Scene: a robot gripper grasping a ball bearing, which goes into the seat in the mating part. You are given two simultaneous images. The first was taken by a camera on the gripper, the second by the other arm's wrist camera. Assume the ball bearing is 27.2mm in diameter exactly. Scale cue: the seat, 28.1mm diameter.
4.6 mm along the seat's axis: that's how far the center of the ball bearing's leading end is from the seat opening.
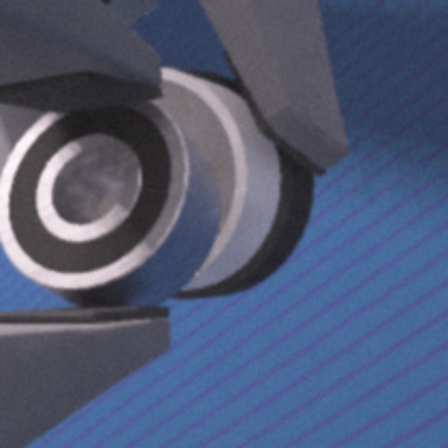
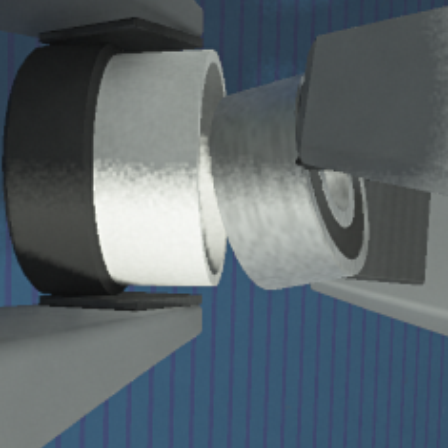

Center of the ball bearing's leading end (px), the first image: (126, 219)
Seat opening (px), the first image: (140, 180)
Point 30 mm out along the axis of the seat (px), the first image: (19, 164)
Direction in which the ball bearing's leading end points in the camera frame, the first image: [0.47, 0.31, 0.82]
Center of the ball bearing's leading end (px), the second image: (253, 192)
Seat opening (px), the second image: (215, 169)
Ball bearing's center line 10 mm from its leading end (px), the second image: (324, 175)
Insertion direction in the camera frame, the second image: [-0.97, -0.01, 0.24]
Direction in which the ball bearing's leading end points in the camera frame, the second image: [-0.85, 0.18, 0.49]
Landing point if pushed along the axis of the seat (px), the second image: (220, 192)
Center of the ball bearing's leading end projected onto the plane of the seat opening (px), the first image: (141, 220)
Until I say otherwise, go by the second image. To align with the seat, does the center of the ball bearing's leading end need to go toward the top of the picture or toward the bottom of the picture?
Up
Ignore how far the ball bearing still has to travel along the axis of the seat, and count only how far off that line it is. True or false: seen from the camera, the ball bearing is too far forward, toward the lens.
False
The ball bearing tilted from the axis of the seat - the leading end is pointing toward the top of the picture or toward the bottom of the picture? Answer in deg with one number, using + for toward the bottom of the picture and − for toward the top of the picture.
12
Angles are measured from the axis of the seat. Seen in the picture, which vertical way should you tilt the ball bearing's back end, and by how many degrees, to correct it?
Down, 12°
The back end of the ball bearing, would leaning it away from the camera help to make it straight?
Yes
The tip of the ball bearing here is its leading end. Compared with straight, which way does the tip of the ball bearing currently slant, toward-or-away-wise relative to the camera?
Away from the camera
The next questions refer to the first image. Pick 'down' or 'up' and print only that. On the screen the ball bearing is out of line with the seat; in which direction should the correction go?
up
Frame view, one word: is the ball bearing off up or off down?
down
